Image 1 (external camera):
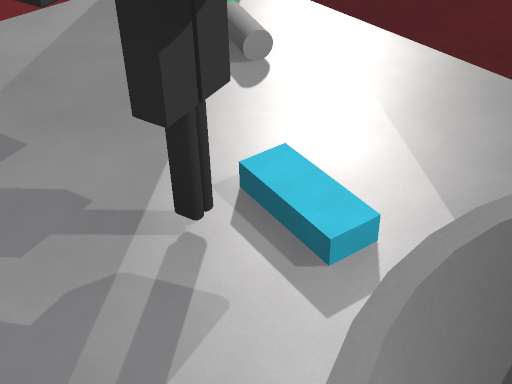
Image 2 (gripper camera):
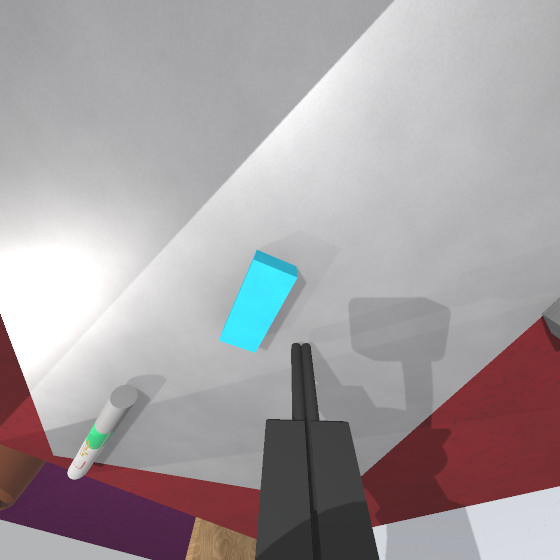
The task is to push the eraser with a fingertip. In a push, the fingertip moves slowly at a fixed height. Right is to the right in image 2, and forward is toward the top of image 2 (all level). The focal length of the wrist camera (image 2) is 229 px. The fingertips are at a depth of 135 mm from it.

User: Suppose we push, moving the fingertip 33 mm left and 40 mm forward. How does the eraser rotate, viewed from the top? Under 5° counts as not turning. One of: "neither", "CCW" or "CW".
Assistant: CW

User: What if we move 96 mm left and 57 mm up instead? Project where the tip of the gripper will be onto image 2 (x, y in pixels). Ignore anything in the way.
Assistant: (55, 455)

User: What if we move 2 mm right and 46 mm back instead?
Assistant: (301, 396)

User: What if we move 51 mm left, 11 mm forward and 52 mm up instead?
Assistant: (170, 428)

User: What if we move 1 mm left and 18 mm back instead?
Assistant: (297, 368)

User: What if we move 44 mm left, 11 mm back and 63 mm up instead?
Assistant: (191, 491)
